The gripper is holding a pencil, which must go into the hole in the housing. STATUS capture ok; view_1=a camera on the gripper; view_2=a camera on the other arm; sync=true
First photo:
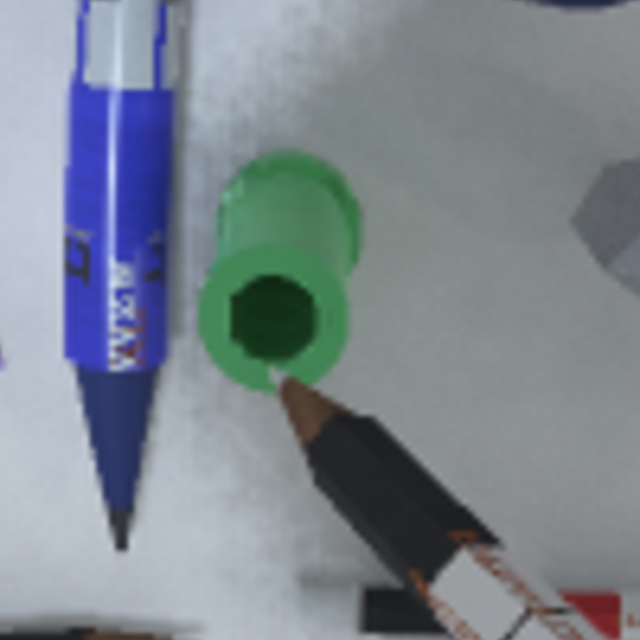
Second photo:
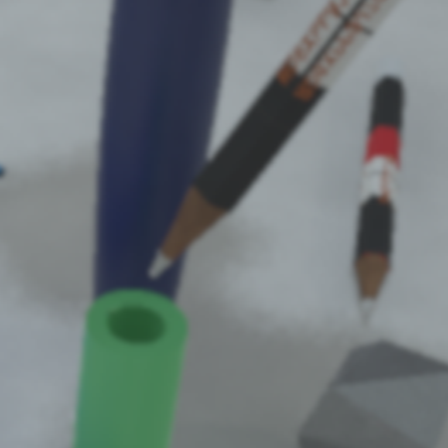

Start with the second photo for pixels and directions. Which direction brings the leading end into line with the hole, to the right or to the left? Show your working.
Leading end at (152, 274), hole at (136, 323)
Gap along the axis ≈ 11.0 mm
Pushed straight in, it lands at (144, 331)
Its miss has a component of 8.9 px to the right
Scale that way ≈ 6.57 px/mm
Offset = 8.9 / 6.57 = 1.4 mm
=> Left

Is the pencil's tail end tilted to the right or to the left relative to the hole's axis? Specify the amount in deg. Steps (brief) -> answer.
Leading end at (152, 274)
30 mm back along its center line: (270, 121)
If it were straight, that would be at (176, 98)
The difference has a component of 97.2 px to the right
At about 7.48 px/mm, that's 97.2 / 7.48 = 13.0 mm
Its tail end leans asin(13.0 / 30) = 26° that way, so its leading end points to the left
=> Right, 26°

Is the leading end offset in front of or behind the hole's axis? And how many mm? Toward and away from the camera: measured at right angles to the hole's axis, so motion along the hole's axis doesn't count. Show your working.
The second photo: leading end at (152, 274), hole at (136, 323)
The first photo: leading end at (272, 370), hole at (273, 319)
Let g be the gap along the axis, d the offset away from the second photo's camera, and s the offset to the right in the second photo
s ≈ 1.3 mm
In the second photo it looks 7.4 mm out along the axis: 0.77 g + 0.64 d = 7.4
In the first photo it looks 4.9 mm out along the axis: 0.27 g - 0.91 d + 0.33 s = 4.9
Solving: g = 11.0 mm, d = -1.7 mm
=> In front, 1.7 mm
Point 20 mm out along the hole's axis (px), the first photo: (264, 378)
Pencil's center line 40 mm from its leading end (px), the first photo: (479, 592)
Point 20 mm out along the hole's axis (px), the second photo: (150, 217)
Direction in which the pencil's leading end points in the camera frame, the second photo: [-0.46, 0.65, 0.60]
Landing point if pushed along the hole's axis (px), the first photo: (277, 339)
